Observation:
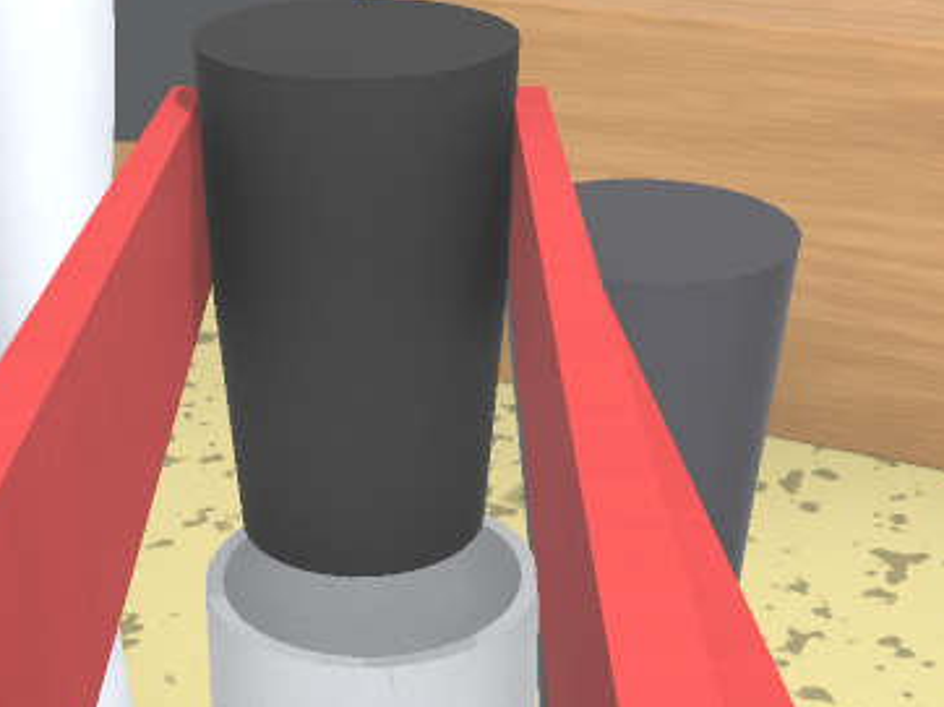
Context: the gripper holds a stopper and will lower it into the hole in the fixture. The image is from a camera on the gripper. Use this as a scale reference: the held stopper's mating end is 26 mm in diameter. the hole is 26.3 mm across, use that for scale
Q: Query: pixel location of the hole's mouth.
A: [372, 572]
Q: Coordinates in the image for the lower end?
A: [363, 513]
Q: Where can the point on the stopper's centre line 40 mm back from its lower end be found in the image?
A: [357, 98]
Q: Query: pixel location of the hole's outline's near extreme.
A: [374, 657]
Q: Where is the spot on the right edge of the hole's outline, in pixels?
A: [520, 568]
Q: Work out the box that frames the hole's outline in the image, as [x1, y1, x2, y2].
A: [224, 499, 521, 657]
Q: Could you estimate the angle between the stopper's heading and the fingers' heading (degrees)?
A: 90 degrees
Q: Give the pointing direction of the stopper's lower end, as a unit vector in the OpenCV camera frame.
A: [0.00, 0.95, 0.33]
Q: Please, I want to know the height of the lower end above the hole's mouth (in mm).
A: 1 mm
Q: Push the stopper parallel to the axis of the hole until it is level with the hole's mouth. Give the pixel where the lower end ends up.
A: [363, 521]
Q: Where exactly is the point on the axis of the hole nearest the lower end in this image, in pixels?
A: [372, 564]
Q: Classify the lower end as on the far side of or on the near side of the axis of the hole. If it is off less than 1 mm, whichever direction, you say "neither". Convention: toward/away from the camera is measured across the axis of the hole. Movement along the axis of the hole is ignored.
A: far side
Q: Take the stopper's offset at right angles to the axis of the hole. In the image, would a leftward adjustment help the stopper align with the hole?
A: No
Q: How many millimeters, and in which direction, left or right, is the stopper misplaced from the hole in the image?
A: 1 mm, left
